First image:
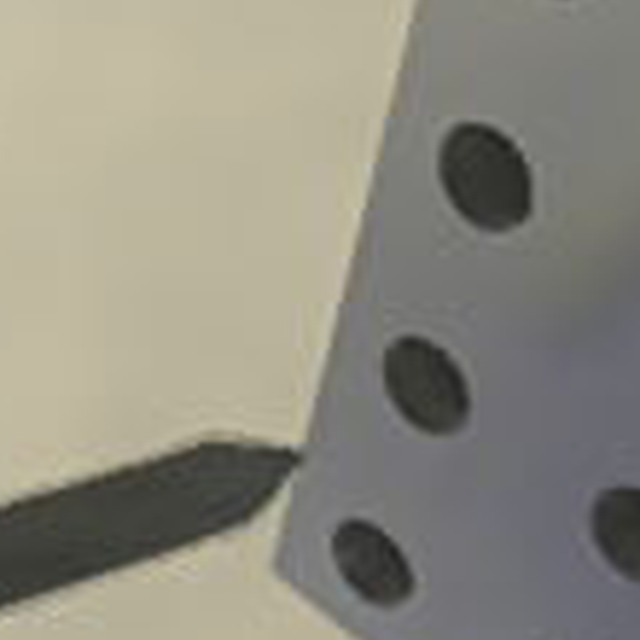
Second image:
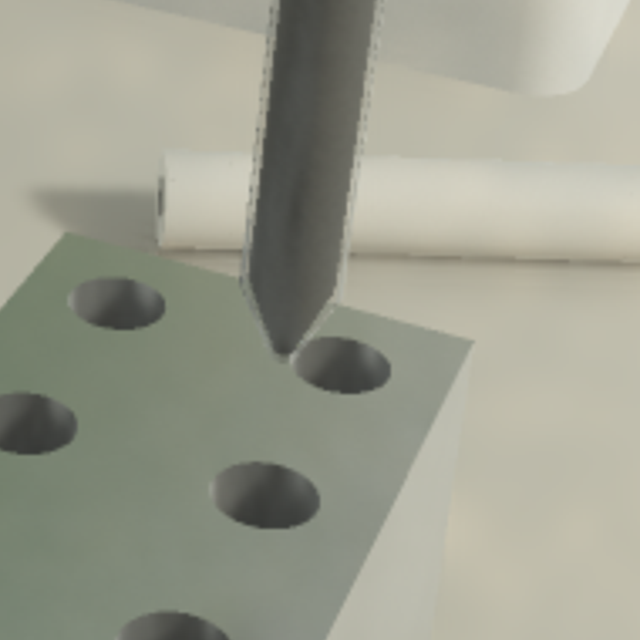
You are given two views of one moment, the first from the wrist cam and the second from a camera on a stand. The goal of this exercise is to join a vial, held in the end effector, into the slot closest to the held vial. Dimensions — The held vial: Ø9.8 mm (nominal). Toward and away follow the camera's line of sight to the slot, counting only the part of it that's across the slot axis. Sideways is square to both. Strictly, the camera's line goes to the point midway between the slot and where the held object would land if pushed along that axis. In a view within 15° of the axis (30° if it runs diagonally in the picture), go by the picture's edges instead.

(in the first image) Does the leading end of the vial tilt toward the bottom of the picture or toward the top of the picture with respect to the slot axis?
down
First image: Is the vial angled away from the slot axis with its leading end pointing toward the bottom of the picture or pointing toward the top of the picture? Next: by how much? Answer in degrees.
down, 7°
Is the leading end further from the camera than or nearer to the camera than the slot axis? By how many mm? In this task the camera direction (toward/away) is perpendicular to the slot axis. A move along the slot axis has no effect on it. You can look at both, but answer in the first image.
further, 0.1 mm
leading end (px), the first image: x=299, y=456
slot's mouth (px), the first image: x=425, y=386
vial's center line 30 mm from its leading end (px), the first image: x=37, y=545
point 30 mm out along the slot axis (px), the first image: x=191, y=516
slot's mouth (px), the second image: x=265, y=495
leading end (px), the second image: x=282, y=354
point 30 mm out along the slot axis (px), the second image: x=293, y=235
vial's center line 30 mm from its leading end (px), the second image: x=314, y=107
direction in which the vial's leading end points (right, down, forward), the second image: [-0.03, 0.84, 0.54]
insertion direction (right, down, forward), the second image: [-0.04, 0.91, 0.40]
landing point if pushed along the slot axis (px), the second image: x=266, y=495
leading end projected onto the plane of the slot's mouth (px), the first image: x=423, y=386
